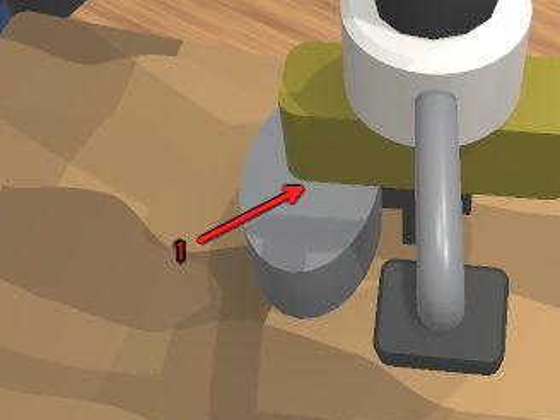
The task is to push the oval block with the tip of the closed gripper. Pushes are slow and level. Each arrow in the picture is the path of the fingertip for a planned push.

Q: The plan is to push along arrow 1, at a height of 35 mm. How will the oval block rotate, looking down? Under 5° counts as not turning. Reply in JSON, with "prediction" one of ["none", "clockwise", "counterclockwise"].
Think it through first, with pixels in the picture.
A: The push goes from (200, 240) to (300, 188).
In the picture, it goes mostly right.
The center of mass is at (314, 200). Projected to the push's height, it's at (312, 183).
The push's line passes through the center of mass.
Pushing right, through the center of mass, slides it with almost no turn.
Answer: {"prediction": "none"}
